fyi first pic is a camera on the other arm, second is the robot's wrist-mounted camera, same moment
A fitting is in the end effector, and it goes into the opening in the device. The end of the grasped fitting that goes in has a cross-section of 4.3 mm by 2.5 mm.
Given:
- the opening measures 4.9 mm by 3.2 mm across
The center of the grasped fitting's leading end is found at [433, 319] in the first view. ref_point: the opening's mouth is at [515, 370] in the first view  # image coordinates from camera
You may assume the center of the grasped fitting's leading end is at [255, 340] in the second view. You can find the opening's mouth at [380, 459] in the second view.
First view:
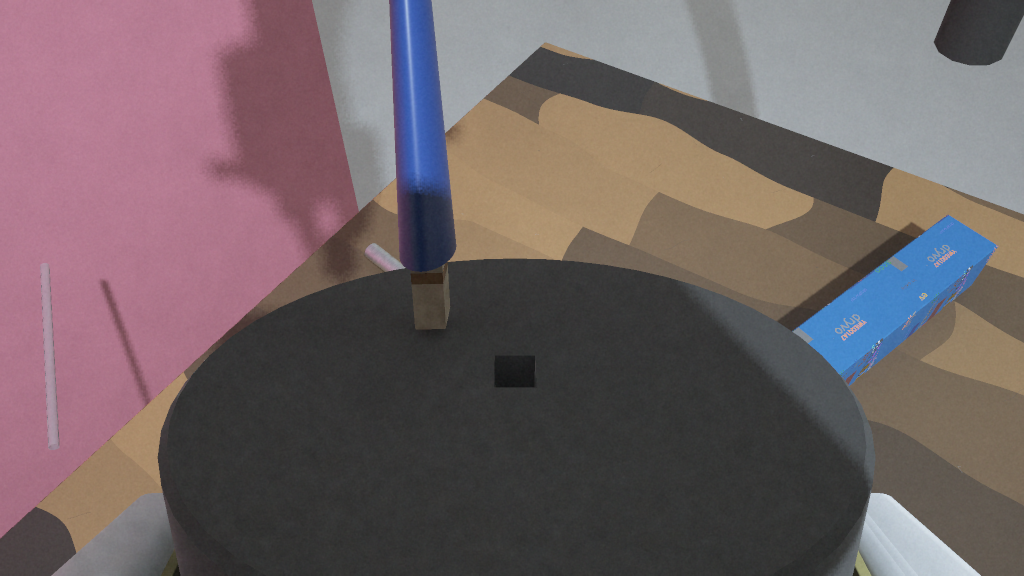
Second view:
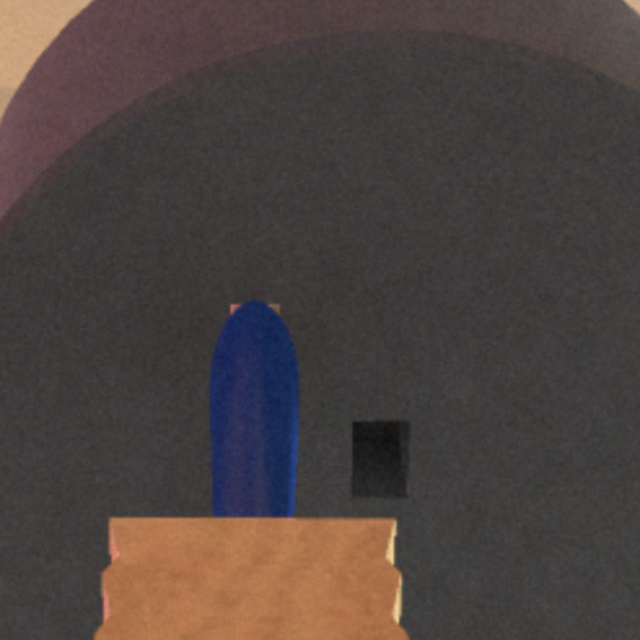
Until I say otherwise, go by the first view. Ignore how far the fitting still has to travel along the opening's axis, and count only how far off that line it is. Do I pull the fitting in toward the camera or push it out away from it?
Pull it in toward the camera, 8 mm.
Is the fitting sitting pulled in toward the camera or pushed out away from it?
Pushed out away from the camera, 8 mm.
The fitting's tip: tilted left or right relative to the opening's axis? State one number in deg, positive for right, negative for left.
1.5
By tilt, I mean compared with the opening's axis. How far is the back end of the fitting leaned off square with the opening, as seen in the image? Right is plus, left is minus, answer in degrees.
-1.5°
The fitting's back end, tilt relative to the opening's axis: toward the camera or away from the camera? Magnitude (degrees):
away, 1.6 degrees
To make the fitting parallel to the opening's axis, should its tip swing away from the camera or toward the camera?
away
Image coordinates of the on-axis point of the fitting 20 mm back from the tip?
[416, 76]
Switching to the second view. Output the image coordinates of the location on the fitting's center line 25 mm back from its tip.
[252, 603]
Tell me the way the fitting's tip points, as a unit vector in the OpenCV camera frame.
[-0.02, -0.43, 0.90]
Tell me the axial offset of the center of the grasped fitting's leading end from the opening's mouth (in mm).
1 mm
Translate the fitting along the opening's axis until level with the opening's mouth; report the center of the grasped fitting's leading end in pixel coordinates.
[254, 334]
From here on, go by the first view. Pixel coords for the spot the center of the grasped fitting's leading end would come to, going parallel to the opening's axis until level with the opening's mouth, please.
[433, 325]
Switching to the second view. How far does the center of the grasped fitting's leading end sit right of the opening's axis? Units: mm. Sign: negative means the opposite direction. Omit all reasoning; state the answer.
-6
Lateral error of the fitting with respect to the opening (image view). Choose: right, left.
Left
